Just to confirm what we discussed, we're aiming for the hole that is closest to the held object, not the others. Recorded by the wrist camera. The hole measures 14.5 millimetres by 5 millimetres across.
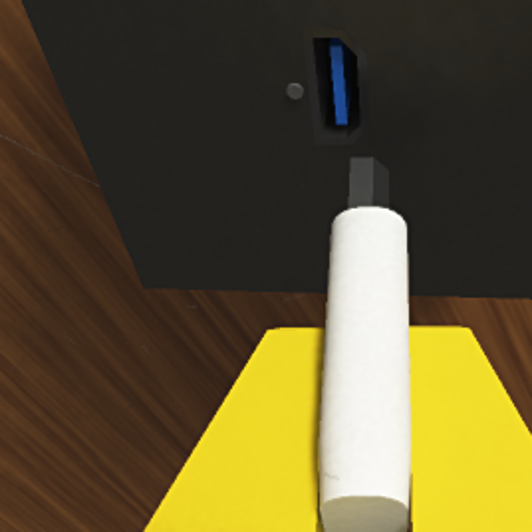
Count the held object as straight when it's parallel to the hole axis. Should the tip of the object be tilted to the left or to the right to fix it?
The tip should be tilted to the right.

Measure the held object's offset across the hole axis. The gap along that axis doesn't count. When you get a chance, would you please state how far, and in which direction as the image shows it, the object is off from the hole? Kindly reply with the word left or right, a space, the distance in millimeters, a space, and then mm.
right 5 mm

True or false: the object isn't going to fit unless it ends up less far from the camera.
True
